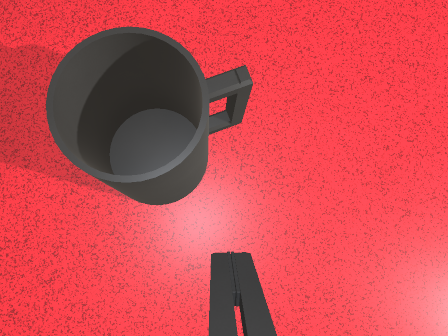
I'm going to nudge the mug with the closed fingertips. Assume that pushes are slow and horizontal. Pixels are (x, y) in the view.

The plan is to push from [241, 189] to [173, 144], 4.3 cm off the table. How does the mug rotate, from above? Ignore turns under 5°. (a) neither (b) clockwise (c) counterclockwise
a

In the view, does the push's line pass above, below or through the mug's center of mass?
Through it

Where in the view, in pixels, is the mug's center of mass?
[156, 135]

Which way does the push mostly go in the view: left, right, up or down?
left
